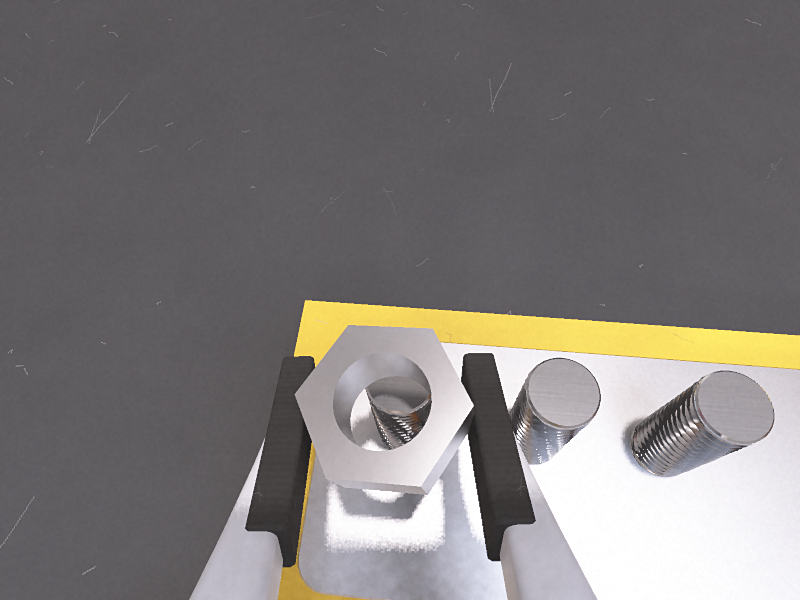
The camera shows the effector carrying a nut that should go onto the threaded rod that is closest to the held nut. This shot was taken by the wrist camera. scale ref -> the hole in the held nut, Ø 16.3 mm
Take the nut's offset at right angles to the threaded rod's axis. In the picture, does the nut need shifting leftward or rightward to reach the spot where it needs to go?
It needs shifting rightward.
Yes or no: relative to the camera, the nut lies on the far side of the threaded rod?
No
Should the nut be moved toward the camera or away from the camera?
away from the camera
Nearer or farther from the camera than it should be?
nearer
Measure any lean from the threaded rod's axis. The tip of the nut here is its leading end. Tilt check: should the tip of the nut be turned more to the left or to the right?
left
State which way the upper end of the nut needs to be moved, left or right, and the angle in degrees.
Right, 5 degrees
